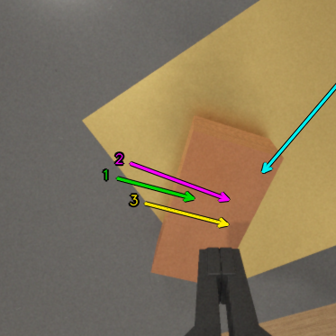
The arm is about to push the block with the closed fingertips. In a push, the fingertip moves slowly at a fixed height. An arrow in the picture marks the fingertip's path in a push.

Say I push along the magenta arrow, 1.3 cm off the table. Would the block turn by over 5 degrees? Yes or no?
Yes

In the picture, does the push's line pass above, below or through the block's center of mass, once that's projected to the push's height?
Above it

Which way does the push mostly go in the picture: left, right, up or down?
right

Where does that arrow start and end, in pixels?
From (131, 163) to (227, 199)
